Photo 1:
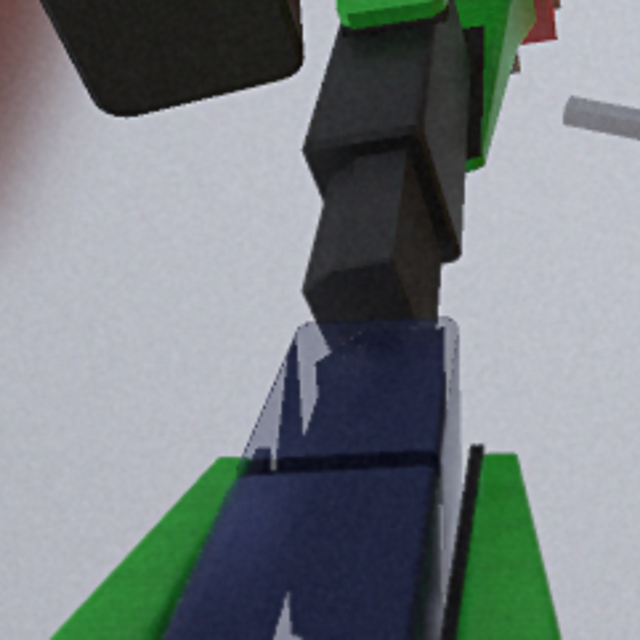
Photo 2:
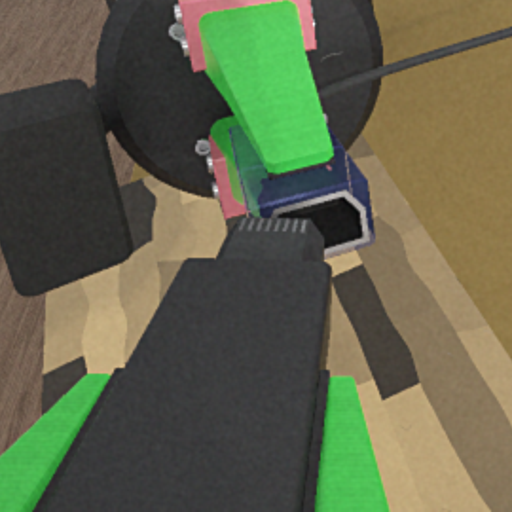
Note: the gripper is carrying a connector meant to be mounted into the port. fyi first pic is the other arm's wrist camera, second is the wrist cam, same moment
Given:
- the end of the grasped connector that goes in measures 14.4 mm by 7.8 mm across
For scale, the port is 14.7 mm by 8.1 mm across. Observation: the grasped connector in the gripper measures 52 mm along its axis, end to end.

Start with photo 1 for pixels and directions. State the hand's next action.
Tilt the connector's back end 6° right and 17° to the far side, pivoting on its tip. Turn it 10° counterclockwise, as seen from its back end. Move the connector 3.2 mm right and 5.8 mm to the far side. Then slide it straight in.
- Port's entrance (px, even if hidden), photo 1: (383, 421)
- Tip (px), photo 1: (366, 326)
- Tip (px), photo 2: (275, 241)
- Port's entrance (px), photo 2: (315, 228)
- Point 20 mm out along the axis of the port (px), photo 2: (349, 303)
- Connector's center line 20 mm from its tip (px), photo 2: (246, 335)
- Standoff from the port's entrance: 3.3 mm
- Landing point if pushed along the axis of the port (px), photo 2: (272, 230)
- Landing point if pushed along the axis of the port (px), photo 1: (359, 351)
